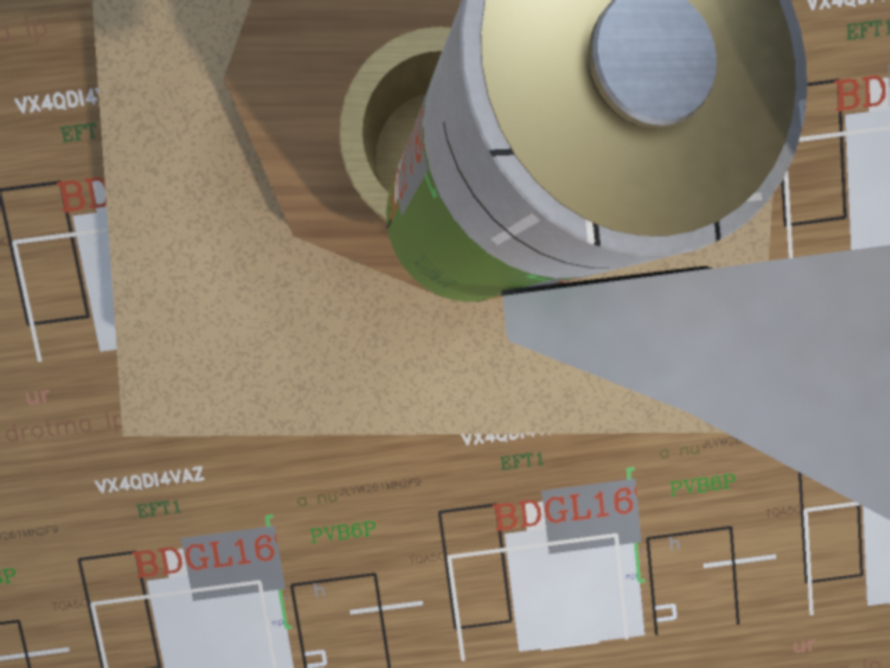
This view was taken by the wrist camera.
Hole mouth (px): [441, 133]
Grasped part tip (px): [469, 219]
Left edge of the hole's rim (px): [362, 133]
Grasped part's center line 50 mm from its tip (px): [588, 115]
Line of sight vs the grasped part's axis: 19°
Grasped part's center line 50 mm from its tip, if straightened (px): [498, 166]
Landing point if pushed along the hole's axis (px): [466, 224]
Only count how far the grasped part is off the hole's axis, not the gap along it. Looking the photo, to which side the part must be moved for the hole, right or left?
Left
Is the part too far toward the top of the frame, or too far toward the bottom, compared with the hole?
Too far toward the bottom
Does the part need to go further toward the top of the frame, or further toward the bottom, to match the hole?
Further toward the top
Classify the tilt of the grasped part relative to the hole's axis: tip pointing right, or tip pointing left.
Left
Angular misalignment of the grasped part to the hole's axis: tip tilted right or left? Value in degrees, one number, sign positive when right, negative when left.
-11
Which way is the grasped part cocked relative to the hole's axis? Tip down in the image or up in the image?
Down
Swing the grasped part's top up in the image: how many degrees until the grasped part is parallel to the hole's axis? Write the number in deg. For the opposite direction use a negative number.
-6
